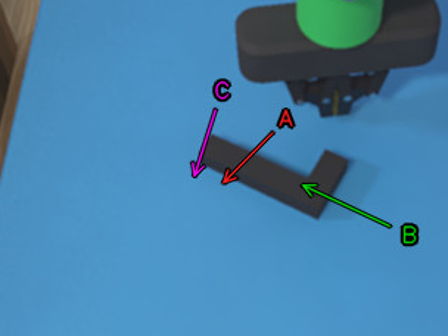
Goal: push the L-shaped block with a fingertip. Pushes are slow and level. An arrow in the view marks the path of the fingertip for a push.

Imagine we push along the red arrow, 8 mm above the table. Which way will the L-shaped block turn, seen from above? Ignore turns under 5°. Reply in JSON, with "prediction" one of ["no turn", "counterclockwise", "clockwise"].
{"prediction": "counterclockwise"}
